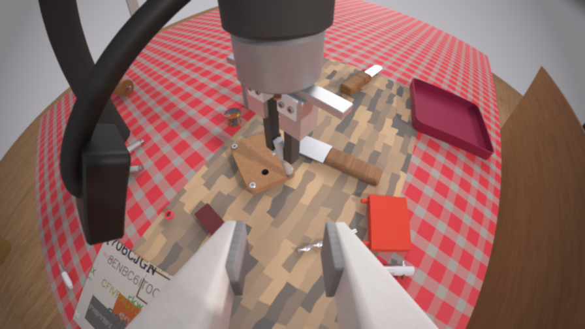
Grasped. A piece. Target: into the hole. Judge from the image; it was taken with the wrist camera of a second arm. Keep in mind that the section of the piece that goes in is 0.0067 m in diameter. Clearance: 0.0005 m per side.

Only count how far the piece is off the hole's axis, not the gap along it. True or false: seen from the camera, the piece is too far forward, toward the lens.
True
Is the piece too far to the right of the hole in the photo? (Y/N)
Y
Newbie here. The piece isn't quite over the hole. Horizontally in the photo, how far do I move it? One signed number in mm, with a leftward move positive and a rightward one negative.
+25 mm
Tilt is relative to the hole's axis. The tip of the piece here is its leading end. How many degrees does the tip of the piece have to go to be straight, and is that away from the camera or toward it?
14.7°, away from the camera
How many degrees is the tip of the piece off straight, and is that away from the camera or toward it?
14.7°, toward the camera
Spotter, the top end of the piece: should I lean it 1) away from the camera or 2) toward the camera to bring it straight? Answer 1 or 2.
2
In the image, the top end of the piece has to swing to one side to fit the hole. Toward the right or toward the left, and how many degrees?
Toward the right, 13.1°
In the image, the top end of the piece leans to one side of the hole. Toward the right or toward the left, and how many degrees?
Toward the left, 13.1°
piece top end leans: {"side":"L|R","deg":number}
{"side":"L","deg":13.1}
